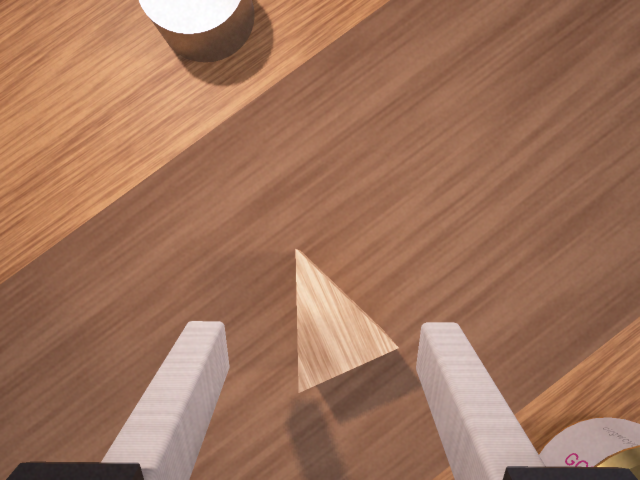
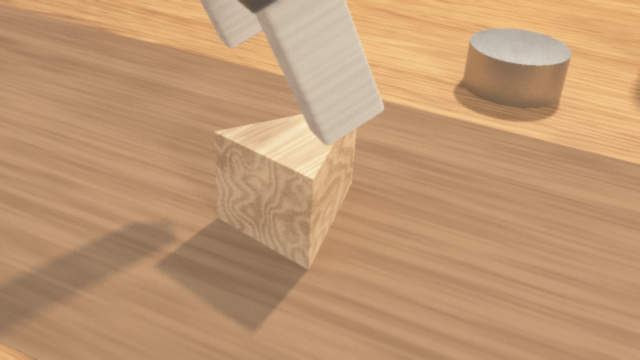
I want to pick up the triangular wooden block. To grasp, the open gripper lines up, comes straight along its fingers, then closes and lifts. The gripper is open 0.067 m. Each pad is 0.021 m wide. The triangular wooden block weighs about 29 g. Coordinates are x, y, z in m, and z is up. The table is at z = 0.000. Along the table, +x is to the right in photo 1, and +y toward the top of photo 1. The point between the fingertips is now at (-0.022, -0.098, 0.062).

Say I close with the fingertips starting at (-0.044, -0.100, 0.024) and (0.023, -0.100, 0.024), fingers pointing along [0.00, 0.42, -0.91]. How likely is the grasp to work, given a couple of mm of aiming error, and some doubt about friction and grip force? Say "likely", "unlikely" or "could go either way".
likely
